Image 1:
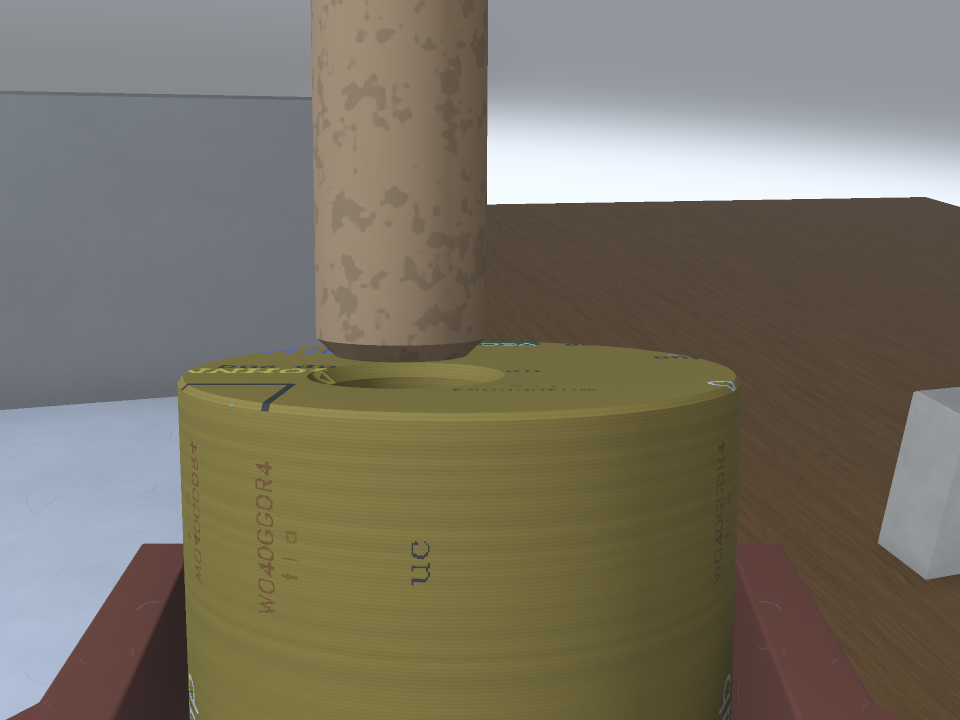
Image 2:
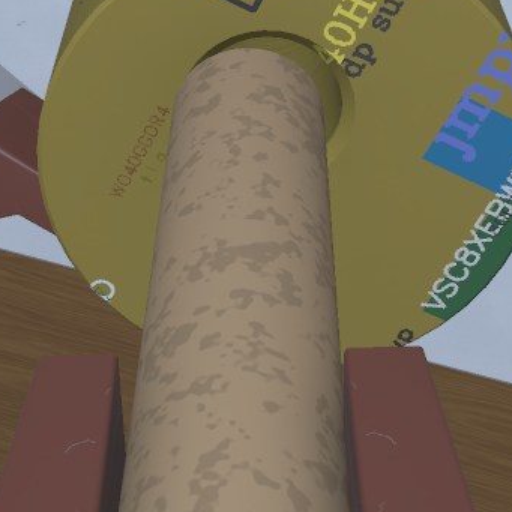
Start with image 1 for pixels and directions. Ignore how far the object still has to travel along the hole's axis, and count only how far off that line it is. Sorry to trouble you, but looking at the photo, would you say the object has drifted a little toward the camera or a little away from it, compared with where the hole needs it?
toward
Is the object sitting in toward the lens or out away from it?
in
